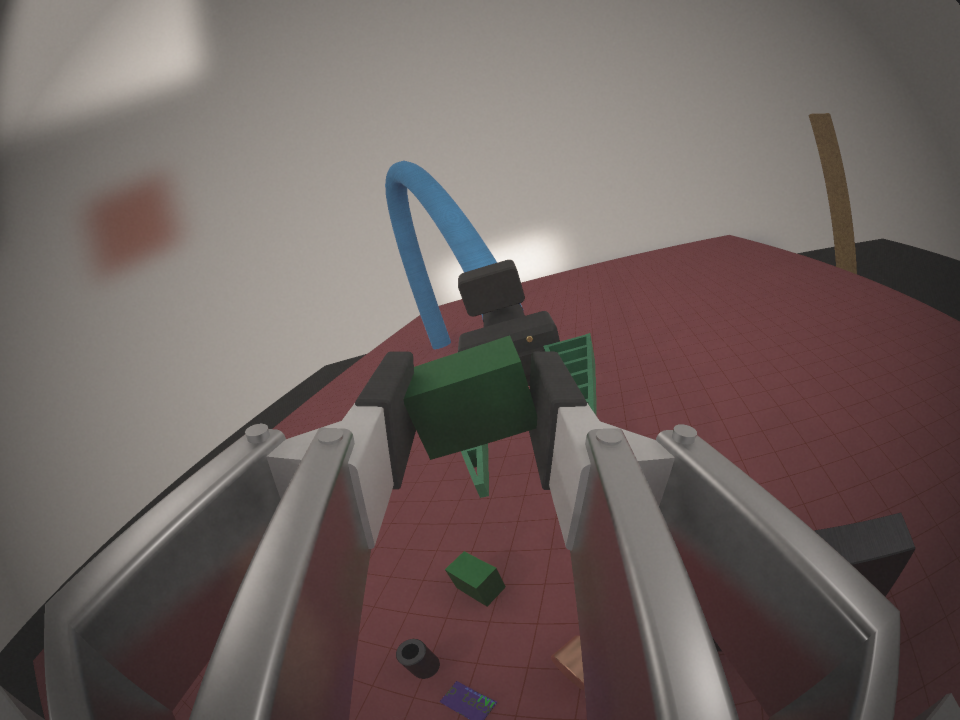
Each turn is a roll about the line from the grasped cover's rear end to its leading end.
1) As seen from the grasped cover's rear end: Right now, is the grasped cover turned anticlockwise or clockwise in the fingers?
anticlockwise
